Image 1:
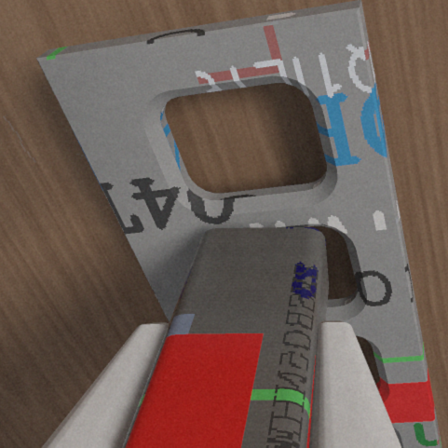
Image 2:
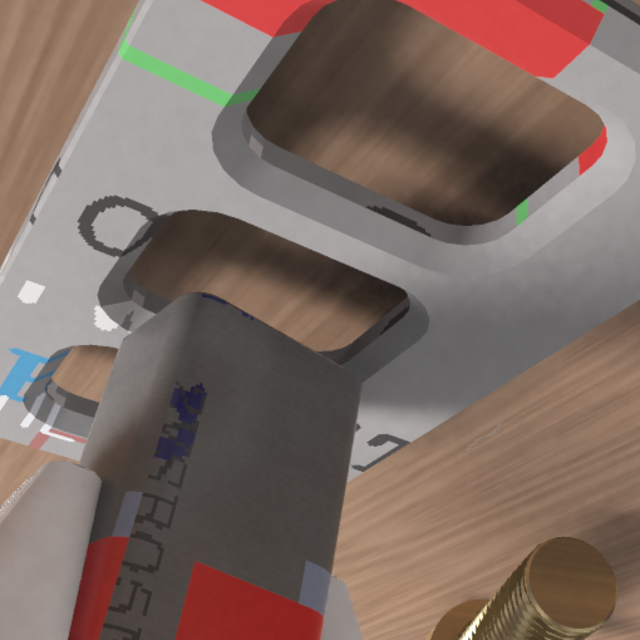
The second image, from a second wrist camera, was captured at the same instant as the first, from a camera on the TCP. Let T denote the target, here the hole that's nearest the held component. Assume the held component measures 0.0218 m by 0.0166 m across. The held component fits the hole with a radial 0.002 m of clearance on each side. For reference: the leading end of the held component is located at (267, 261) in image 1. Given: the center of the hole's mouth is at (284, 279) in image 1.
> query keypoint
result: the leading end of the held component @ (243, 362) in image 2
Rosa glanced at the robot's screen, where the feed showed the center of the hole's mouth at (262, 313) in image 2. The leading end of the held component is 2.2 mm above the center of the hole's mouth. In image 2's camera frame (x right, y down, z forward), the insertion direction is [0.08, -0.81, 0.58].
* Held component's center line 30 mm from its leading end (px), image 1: (236, 405)
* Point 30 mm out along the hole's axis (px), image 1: (248, 418)
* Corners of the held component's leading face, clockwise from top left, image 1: (203, 229), (321, 227), (326, 292), (217, 293)
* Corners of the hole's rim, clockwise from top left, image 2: (180, 209), (428, 313), (326, 393), (104, 313)
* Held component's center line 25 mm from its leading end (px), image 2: (182, 601)
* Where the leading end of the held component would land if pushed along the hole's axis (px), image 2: (246, 344)
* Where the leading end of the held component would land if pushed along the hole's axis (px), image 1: (269, 254)
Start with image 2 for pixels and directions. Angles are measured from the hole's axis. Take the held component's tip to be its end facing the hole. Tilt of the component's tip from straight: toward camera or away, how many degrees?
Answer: Away, 1.7°
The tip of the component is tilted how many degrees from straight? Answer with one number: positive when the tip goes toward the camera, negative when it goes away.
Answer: -1.7°
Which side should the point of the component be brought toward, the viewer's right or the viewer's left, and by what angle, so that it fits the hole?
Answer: The viewer's left, 3.1°
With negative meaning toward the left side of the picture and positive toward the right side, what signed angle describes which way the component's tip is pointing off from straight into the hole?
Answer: +3.1°
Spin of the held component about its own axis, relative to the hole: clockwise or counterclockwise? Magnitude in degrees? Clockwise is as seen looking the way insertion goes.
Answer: Clockwise, 8.9°
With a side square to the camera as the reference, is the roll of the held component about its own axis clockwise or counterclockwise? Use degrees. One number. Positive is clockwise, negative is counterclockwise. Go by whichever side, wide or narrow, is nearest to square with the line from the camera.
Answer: 26.7
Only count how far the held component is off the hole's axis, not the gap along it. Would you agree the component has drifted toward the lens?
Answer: No
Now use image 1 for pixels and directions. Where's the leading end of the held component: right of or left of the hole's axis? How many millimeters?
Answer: Left, 4.0 mm
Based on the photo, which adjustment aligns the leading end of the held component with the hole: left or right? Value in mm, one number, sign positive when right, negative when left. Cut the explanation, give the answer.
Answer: 4.0
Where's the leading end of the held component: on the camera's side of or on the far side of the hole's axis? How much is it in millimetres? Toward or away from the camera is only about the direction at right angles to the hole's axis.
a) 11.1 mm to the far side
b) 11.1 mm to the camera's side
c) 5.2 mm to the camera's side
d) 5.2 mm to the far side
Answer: c
